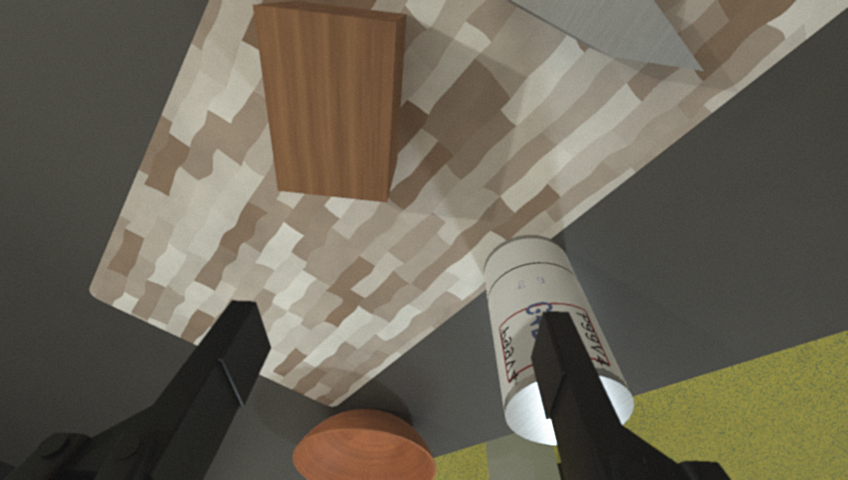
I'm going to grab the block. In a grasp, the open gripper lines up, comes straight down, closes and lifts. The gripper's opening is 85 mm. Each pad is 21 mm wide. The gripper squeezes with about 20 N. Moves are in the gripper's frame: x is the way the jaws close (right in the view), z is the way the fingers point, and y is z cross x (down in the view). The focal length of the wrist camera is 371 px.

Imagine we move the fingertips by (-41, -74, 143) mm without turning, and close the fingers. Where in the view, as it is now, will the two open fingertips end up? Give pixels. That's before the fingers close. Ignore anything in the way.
(262, 19) and (424, 21)

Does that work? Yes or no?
Yes

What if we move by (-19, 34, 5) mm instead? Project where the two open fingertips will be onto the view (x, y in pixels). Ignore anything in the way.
(241, 374) and (465, 383)

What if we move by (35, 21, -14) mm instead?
(373, 410) and (649, 422)

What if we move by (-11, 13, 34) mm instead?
(277, 283) and (484, 289)

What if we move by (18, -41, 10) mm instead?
(309, 197) and (622, 205)

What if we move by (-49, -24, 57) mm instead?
(187, 175) and (394, 180)

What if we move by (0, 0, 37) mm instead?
(300, 255) and (516, 262)

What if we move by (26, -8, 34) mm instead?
(362, 244) and (590, 251)

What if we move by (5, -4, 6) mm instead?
(285, 301) and (550, 310)
